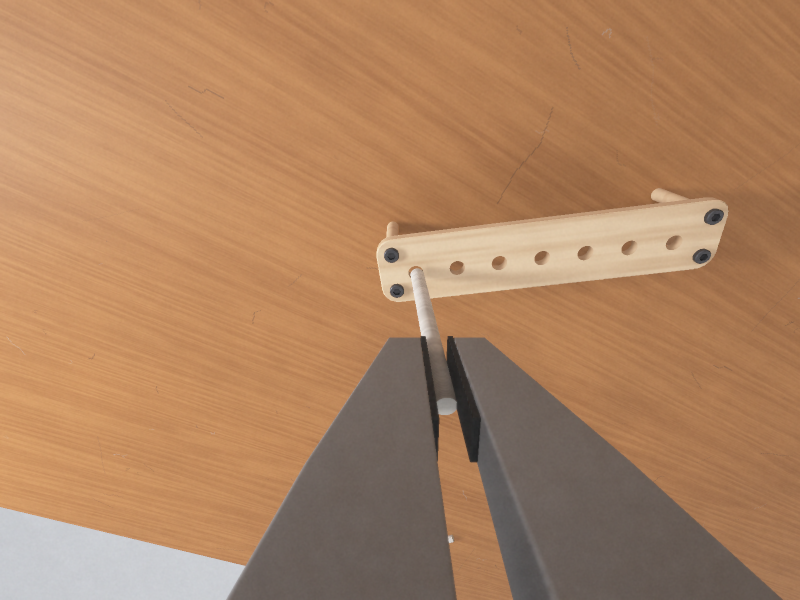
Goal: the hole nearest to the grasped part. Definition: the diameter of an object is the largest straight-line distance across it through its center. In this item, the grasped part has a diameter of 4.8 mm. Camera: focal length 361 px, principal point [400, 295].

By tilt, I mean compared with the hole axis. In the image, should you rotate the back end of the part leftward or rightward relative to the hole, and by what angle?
Leftward, 3.0°
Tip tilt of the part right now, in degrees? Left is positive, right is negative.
+3.0°
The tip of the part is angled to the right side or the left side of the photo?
It is angled to the left side.
